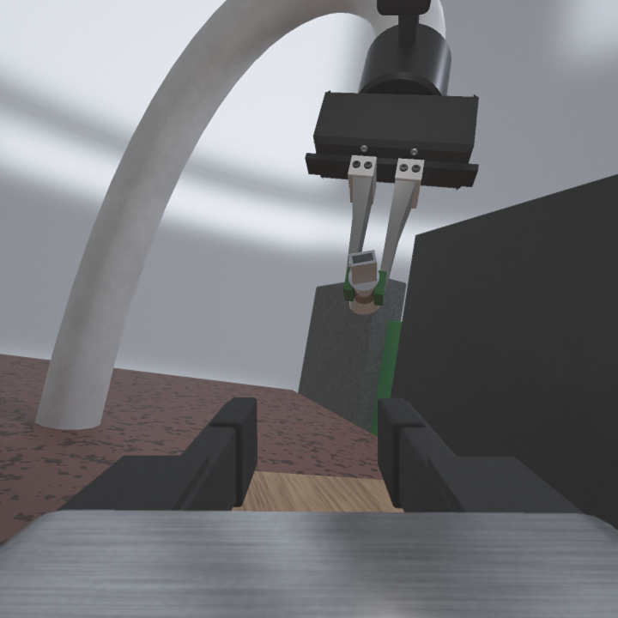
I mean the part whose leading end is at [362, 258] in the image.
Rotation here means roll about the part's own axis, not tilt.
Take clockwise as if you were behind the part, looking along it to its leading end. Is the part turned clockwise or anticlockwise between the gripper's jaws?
clockwise
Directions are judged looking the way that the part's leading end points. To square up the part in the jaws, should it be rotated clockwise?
no
